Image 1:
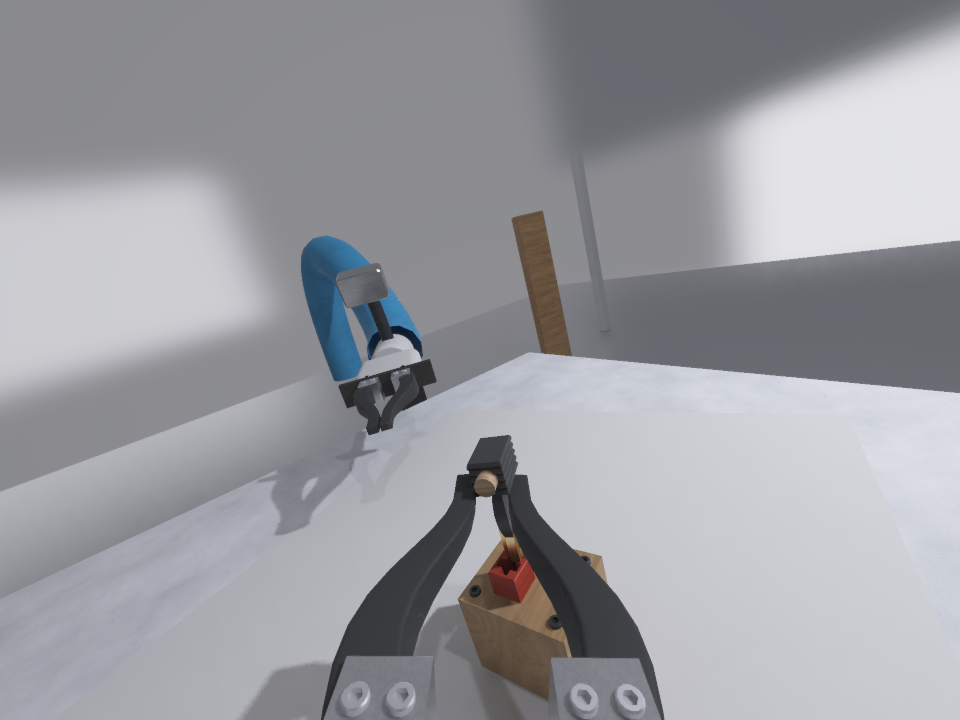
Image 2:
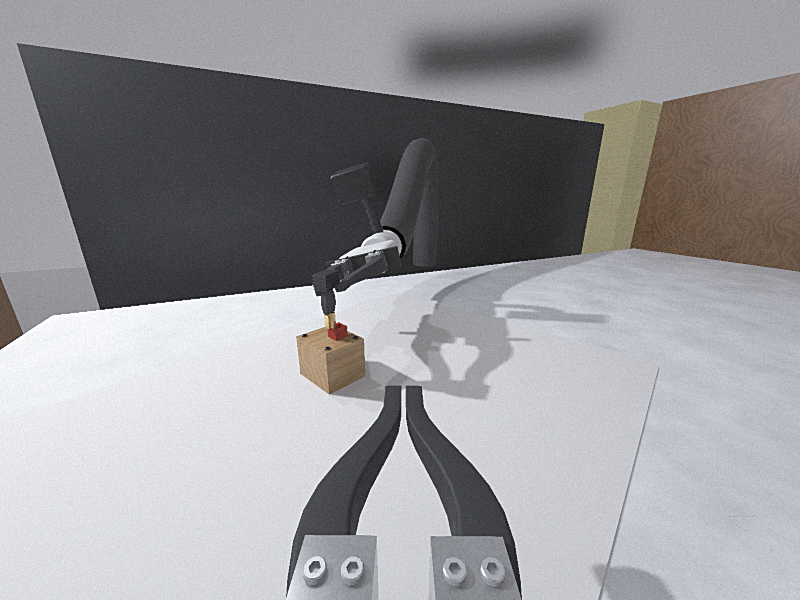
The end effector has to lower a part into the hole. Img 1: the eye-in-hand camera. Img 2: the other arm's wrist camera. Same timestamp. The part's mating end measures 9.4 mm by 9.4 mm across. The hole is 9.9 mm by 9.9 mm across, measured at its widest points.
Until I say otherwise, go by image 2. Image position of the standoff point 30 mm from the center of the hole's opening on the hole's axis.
(335, 293)
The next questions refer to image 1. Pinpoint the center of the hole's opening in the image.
(508, 564)
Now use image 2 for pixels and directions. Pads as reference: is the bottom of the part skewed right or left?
left
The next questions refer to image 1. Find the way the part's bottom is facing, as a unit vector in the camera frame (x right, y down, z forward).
[0.24, 0.93, 0.28]
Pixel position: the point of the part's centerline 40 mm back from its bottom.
(495, 471)
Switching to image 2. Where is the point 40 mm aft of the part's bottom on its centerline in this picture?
(327, 283)
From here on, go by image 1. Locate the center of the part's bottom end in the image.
(518, 553)
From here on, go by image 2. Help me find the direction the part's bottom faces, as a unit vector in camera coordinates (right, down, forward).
[0.01, 0.95, 0.32]
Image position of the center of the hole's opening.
(337, 325)
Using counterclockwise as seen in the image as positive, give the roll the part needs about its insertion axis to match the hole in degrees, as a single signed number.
-20
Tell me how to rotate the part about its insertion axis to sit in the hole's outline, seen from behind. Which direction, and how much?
Clockwise, 20 degrees
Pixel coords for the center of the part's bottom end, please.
(330, 327)
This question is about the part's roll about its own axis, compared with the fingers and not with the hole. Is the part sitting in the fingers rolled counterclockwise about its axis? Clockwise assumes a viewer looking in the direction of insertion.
no
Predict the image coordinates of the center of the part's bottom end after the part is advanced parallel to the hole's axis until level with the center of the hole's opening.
(330, 327)
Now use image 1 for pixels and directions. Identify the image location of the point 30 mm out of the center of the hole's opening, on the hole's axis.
(490, 503)
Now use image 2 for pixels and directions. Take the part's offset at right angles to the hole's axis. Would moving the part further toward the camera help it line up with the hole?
No
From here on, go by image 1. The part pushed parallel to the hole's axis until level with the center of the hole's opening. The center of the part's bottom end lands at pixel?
(518, 553)
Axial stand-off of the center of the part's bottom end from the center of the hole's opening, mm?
0.2 mm
